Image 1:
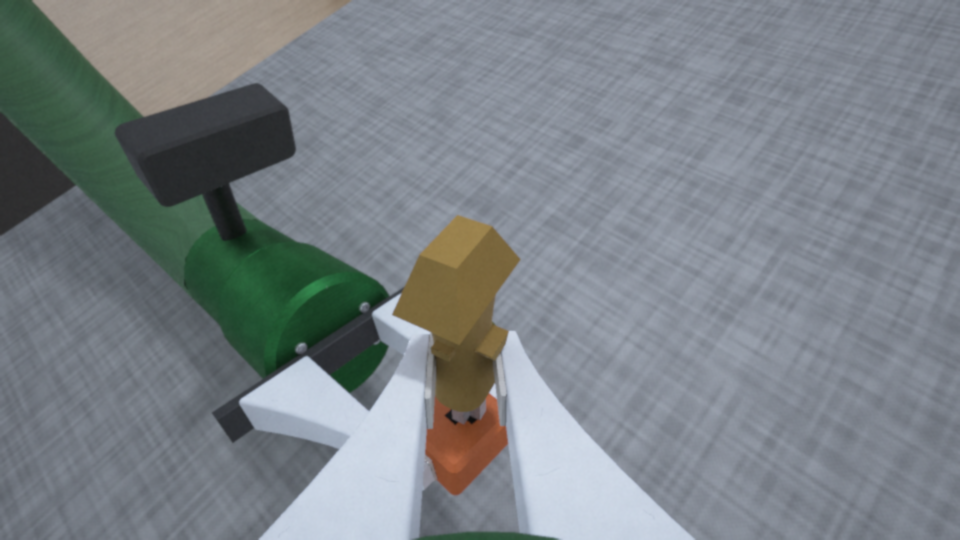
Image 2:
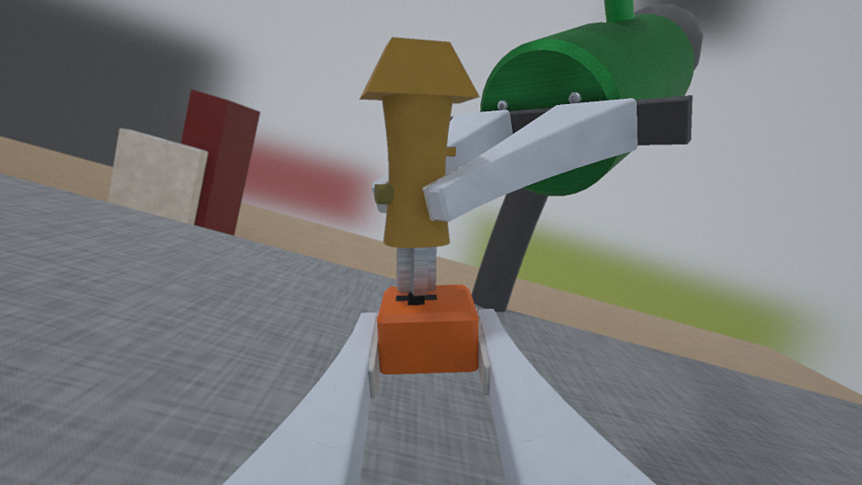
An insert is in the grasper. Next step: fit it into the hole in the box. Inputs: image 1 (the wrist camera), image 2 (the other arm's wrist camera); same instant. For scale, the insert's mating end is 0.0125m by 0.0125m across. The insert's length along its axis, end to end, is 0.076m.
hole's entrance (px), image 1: [463, 407]
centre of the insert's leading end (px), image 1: [467, 408]
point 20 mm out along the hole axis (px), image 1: [462, 373]
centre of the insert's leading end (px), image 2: [416, 289]
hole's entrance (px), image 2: [416, 297]
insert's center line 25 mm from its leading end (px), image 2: [416, 215]
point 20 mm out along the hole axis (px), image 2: [414, 238]
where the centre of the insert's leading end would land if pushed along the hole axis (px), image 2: [416, 295]
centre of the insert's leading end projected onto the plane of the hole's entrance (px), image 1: [467, 411]
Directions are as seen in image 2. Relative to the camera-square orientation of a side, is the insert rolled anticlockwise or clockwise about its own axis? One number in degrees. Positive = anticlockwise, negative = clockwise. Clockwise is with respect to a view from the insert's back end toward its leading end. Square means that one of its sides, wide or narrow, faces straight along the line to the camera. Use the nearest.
13
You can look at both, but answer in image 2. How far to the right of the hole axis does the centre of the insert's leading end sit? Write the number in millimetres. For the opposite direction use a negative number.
0
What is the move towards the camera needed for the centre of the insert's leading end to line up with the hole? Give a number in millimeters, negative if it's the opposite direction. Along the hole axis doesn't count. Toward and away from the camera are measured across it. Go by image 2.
2
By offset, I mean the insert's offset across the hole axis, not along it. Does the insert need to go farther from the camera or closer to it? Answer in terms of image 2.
Closer to the camera, by 2 mm.
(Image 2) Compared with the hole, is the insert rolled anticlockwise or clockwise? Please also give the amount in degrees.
anticlockwise, 14°
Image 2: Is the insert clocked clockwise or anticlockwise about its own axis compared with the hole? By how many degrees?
anticlockwise, 14°
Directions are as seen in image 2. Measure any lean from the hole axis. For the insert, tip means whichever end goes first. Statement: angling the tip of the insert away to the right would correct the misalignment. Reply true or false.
true
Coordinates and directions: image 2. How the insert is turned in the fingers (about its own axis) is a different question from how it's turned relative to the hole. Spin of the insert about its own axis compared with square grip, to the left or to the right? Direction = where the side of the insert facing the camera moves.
left
